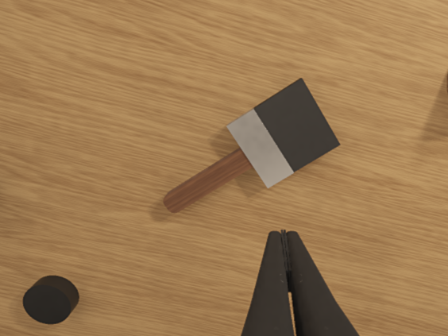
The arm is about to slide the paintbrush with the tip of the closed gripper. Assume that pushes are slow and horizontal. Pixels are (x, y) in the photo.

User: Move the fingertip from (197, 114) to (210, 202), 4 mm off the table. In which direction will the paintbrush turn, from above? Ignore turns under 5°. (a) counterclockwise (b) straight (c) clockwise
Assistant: a
